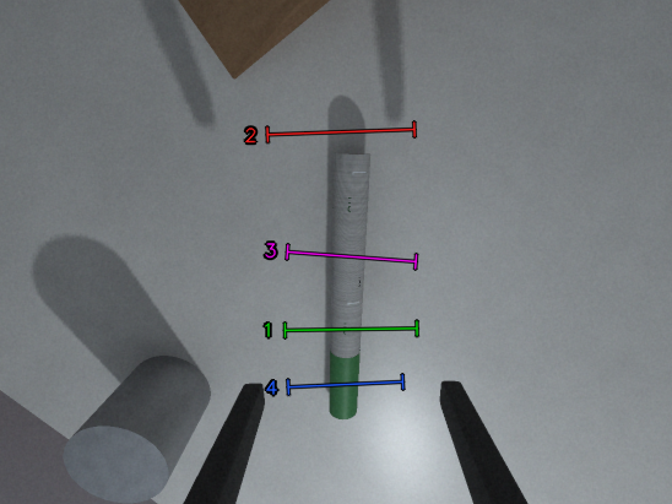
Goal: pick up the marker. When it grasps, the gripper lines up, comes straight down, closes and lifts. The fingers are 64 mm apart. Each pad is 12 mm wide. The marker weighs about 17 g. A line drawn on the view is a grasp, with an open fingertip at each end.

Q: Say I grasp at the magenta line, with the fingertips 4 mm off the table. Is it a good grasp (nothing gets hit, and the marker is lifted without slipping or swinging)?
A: Yes.
